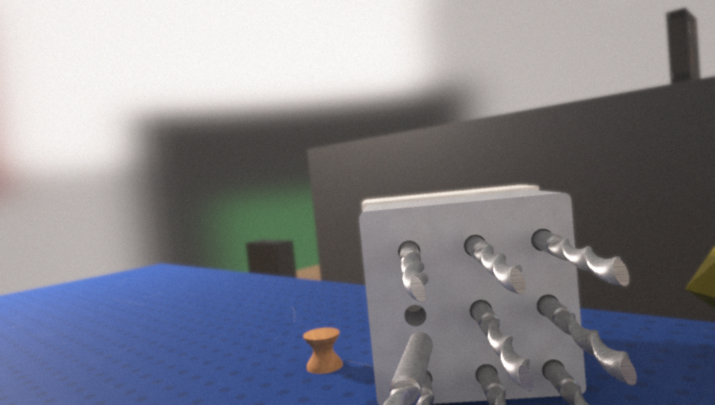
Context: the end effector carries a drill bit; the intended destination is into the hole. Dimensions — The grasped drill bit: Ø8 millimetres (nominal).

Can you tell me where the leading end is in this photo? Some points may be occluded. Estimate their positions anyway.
(420, 343)
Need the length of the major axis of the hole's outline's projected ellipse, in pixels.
22 px
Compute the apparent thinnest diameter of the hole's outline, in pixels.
22 px
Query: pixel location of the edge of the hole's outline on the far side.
(417, 326)
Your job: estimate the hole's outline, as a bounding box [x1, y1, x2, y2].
[404, 304, 426, 326]
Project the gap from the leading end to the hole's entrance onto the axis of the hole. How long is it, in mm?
45 mm
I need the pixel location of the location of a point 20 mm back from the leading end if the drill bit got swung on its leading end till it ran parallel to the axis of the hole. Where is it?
(425, 366)
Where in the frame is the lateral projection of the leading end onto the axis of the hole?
(421, 354)
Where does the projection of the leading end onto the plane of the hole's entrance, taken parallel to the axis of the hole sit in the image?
(414, 306)
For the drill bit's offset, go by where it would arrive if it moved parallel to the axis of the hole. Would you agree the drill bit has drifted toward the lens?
Yes
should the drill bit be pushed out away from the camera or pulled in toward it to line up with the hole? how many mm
pushed out away from the camera, 4 mm
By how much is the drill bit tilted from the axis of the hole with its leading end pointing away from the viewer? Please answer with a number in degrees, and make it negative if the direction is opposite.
4
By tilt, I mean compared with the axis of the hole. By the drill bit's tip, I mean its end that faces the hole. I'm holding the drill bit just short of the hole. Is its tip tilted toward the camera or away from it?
Away from the camera.
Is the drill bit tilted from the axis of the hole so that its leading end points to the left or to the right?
Right
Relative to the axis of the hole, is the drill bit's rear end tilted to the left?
Yes
